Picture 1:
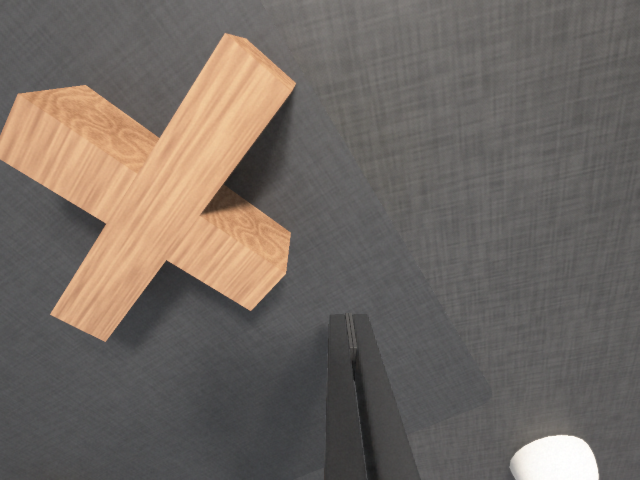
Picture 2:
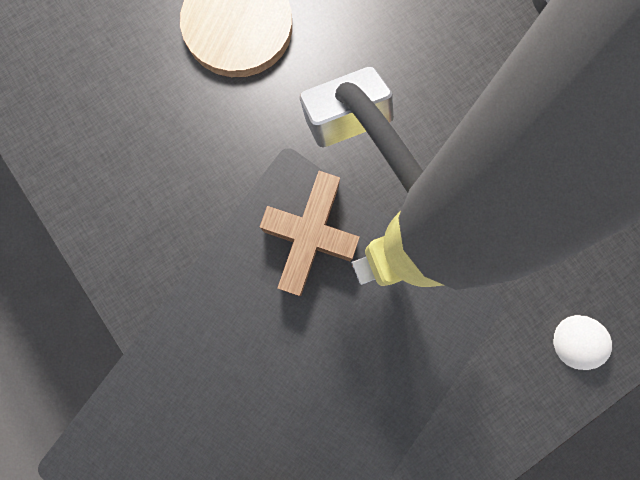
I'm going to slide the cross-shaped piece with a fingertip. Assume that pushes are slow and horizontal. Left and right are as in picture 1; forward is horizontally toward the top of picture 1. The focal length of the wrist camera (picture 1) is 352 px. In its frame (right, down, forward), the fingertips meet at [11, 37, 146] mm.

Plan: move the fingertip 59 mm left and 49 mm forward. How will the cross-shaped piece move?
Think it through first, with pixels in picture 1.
The push goes from [347, 329] to [182, 223].
In picture 1, it goes mostly left.
The center of mass is at [170, 201]. Projected to the push's height, it's at [161, 210].
The push's line passes through the center of mass.
Pushing left, through the center of mass, slides it with almost no turn.
Answer: It slides along with almost no turn.
